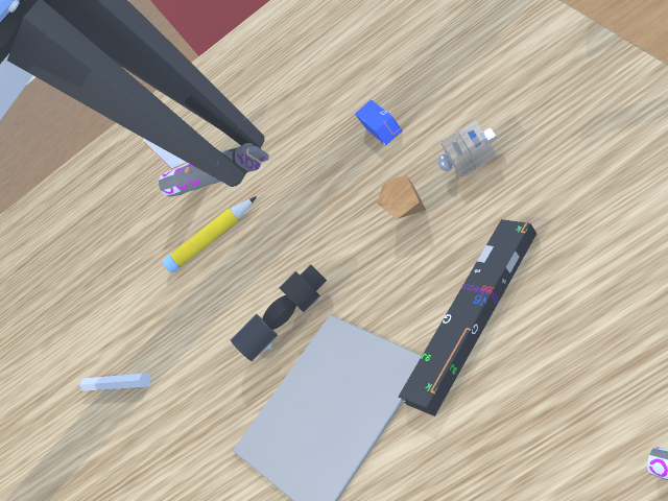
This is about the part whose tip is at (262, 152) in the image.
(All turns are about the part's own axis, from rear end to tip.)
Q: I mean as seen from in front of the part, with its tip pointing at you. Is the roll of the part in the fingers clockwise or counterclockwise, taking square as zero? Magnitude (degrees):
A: Counterclockwise, 16.9°
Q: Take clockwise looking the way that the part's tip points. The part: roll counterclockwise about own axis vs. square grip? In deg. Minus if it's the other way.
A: -16.9
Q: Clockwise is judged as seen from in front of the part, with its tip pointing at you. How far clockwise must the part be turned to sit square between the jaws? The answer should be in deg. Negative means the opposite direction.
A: 16.9
